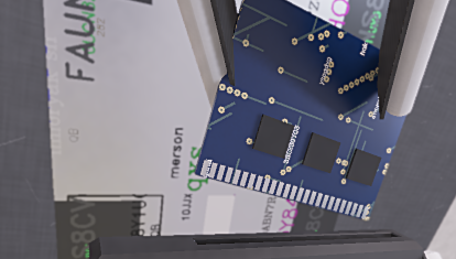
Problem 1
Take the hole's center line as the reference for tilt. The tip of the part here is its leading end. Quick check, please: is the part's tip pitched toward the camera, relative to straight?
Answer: Yes

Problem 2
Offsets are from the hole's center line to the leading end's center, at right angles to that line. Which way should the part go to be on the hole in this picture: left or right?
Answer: right

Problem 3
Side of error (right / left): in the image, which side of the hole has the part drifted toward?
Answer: Left

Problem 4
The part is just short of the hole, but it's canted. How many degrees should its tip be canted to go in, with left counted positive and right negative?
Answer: -11.1°

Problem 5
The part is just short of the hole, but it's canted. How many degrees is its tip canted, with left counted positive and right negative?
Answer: +11.1°

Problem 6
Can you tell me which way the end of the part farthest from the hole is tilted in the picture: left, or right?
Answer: Right

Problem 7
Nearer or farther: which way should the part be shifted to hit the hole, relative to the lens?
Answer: Nearer
